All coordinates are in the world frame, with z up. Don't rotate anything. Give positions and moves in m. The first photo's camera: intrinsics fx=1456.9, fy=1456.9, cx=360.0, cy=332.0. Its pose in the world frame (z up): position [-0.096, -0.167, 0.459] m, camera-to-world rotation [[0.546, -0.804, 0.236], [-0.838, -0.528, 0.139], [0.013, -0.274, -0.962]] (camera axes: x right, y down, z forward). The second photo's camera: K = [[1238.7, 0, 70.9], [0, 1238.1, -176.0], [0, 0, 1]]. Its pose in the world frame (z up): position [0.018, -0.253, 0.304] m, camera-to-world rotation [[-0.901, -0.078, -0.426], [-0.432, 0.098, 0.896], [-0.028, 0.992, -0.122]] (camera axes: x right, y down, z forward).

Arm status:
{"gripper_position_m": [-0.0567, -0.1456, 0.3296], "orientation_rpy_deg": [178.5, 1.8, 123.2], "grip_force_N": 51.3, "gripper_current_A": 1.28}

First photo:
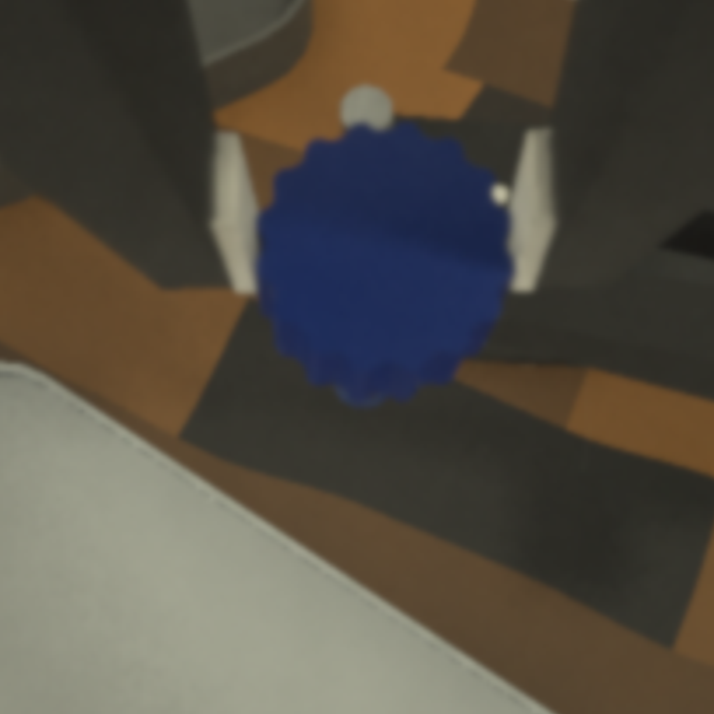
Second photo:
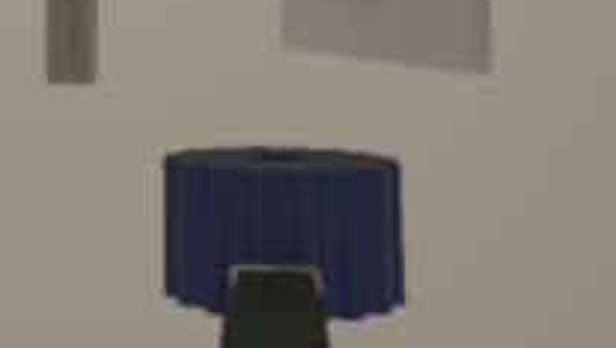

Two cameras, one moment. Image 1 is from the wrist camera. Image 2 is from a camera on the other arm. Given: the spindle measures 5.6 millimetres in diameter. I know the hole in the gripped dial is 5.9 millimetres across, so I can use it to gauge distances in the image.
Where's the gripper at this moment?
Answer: [-0.0567, -0.1456, 0.3296]
